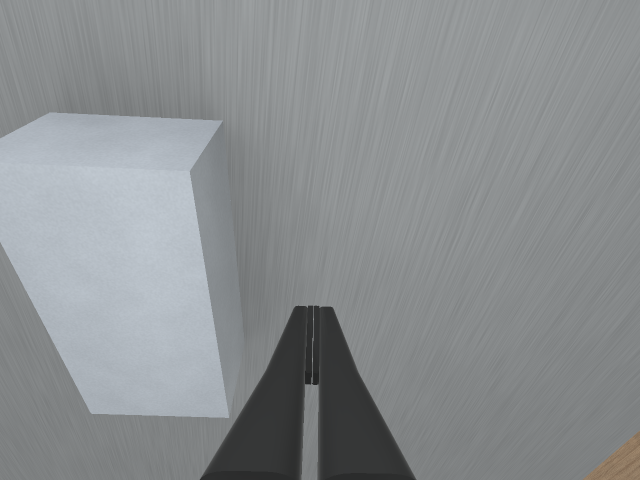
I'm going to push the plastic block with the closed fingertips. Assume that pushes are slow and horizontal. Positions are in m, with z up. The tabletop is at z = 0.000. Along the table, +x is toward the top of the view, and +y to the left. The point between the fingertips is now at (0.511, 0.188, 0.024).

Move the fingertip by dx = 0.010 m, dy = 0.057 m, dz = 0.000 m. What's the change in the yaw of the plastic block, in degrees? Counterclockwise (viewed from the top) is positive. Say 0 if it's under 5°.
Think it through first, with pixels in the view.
The push goes from (313, 311) to (153, 290).
In the view, it goes mostly left.
The center of mass is at (149, 282). Projected to the push's height, it's at (145, 291).
The push's line passes through the center of mass.
Pushing left, through the center of mass, slides it with almost no turn.
Answer: 0

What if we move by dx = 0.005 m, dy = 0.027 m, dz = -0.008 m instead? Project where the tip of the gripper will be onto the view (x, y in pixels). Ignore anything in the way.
(242, 287)

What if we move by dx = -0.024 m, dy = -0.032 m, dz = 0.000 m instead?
(392, 353)

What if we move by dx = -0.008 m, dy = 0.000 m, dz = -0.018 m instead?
(314, 294)
